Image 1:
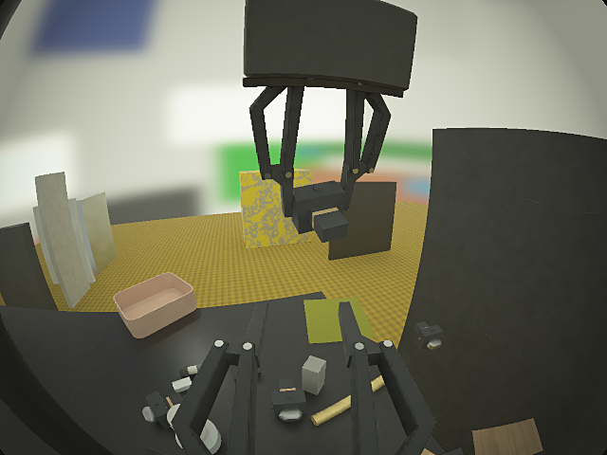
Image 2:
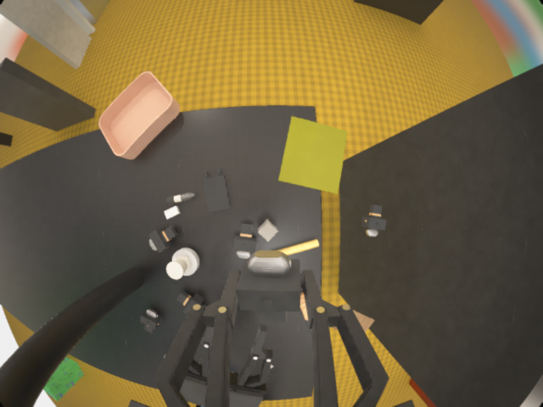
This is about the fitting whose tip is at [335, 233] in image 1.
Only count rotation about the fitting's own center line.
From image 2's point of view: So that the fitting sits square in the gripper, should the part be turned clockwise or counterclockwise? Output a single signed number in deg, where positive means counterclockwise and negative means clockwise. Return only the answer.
5
